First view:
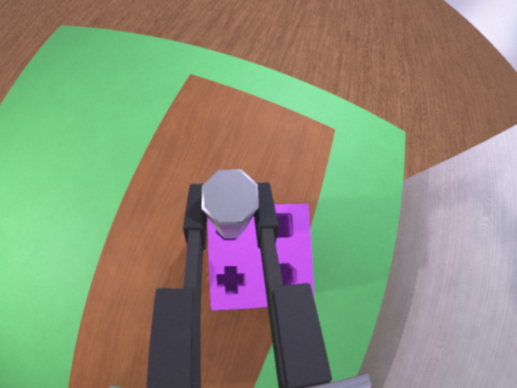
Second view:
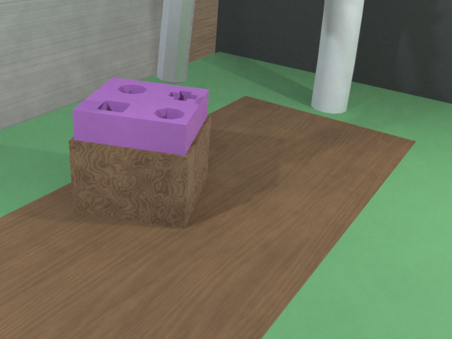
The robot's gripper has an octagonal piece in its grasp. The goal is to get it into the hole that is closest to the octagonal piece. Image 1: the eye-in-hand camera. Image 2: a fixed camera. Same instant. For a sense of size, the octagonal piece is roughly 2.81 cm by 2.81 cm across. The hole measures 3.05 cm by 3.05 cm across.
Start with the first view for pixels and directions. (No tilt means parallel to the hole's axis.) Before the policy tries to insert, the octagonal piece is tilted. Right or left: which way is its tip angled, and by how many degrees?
Right, 4 degrees
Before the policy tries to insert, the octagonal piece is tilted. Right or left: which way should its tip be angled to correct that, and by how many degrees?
Left, 4 degrees
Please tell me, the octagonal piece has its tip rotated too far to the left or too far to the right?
Too far to the right.
